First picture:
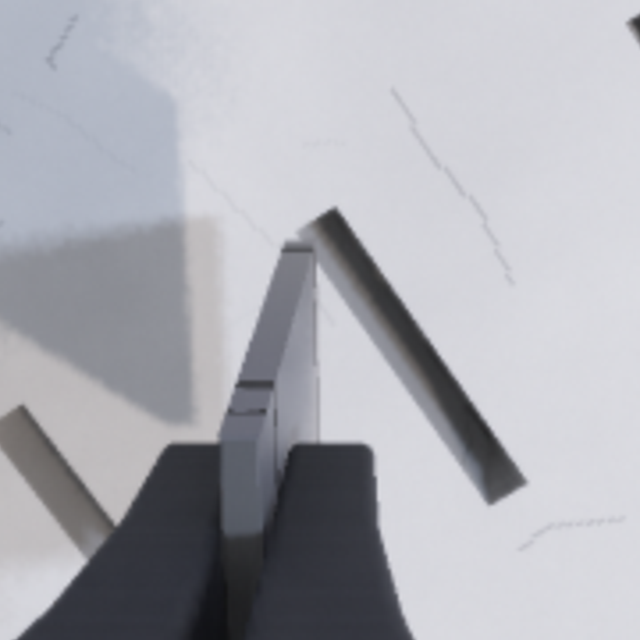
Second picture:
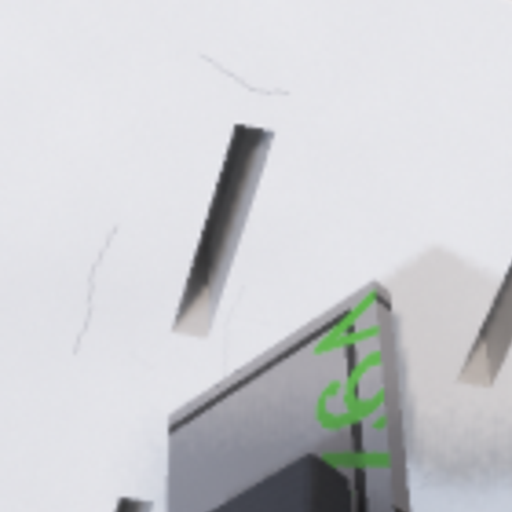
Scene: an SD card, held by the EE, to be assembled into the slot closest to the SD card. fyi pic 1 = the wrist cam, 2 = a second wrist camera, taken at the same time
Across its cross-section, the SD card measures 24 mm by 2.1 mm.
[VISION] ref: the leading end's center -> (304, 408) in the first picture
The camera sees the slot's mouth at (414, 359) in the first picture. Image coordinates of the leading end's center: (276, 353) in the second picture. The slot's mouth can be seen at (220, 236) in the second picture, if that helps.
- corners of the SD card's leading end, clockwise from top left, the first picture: (284, 239), (316, 239), (324, 568), (293, 568)
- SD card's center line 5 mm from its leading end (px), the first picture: (297, 438)
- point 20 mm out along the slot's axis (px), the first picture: (403, 474)
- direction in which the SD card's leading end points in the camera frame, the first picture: [0.02, -0.28, 0.96]
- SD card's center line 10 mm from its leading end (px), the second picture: (279, 440)
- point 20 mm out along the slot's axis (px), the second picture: (217, 404)
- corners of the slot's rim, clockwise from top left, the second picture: (235, 123), (276, 131), (207, 339), (170, 332)
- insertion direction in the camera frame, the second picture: [-0.01, -0.71, 0.71]
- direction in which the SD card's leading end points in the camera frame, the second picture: [-0.03, -0.71, 0.71]
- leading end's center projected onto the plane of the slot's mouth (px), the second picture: (275, 279)
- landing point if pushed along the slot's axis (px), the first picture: (316, 359)
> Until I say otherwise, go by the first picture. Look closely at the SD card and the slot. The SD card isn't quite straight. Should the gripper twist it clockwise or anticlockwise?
anticlockwise
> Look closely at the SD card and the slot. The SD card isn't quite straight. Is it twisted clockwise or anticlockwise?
clockwise
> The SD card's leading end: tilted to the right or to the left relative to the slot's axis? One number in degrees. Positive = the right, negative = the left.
0
